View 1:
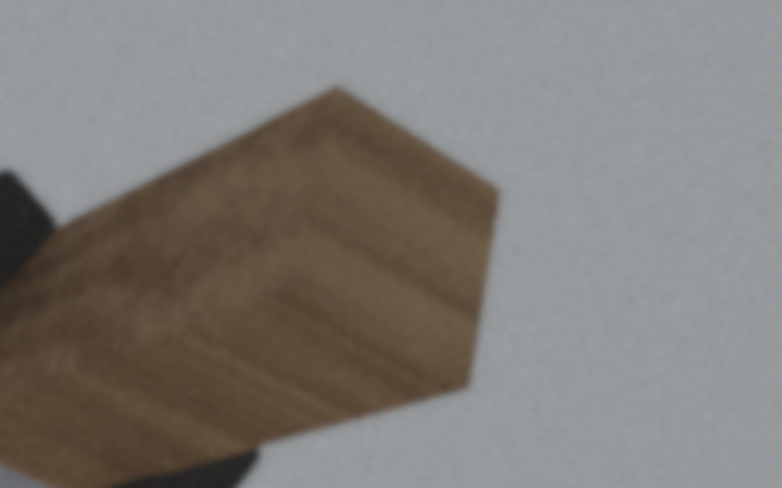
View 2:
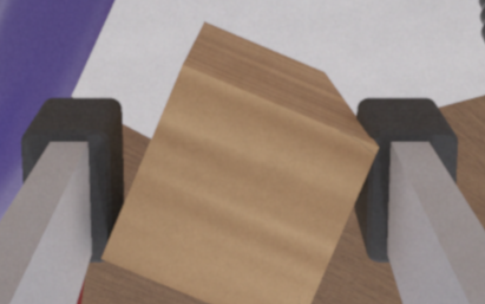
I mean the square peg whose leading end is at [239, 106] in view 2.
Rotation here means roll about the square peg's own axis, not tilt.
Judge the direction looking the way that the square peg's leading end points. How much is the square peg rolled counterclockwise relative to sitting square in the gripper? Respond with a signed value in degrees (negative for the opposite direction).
-23
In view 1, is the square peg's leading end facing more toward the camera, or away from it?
Toward
